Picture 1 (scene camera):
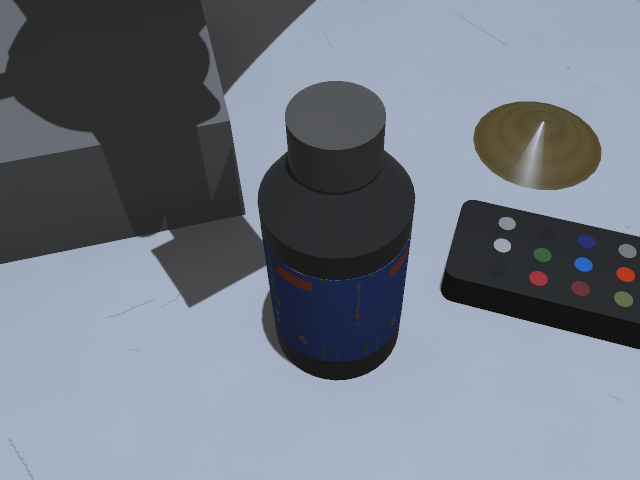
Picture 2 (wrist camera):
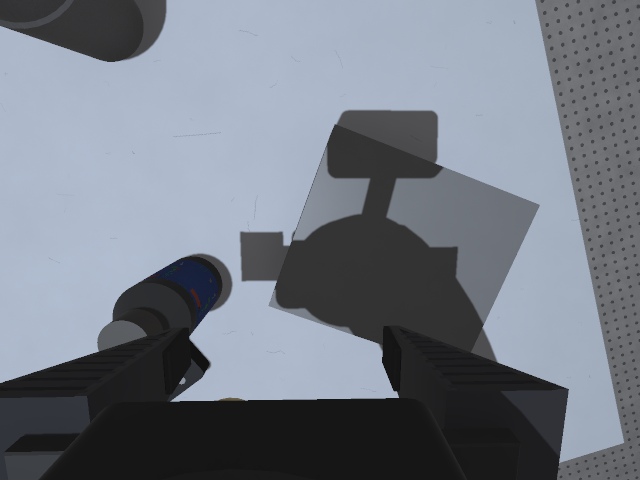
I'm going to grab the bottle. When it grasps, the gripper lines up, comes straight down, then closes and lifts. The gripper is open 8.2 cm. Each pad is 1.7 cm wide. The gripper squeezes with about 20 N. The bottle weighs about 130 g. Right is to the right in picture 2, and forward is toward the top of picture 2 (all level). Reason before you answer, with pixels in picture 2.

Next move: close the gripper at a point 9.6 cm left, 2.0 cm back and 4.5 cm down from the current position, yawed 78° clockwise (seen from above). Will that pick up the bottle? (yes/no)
Open fingertips: (97, 273) and (141, 407)
Their height above the table: 10.7 cm
Way in: clear.
The fingers overlap it by 0.6 cm from their tips.
Width at the pads: 2.7 cm
Once gripped, the pads press on it head-on.
Weight: about 130 g
Center of mass: (171, 303), 0.6 cm horizontally from the middle of where it's gripped
The pads can hold that.
Answer: yes
